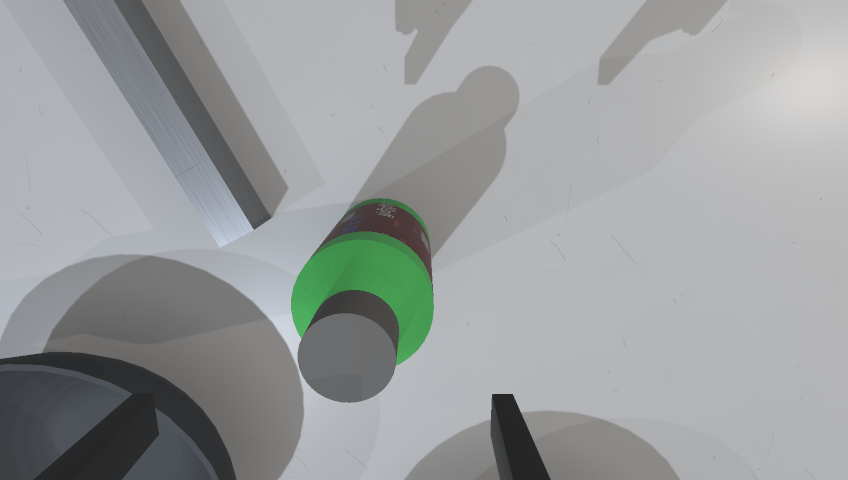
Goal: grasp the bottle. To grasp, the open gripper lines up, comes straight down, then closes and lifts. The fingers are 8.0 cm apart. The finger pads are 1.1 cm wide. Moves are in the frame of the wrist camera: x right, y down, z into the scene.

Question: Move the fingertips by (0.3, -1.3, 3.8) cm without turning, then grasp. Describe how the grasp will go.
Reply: It's held firmly, and lifts cleanly.

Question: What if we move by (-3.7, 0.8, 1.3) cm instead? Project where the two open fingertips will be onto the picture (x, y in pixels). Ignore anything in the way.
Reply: (44, 425) and (345, 425)

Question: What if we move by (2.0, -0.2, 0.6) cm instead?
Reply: (246, 400) and (565, 400)
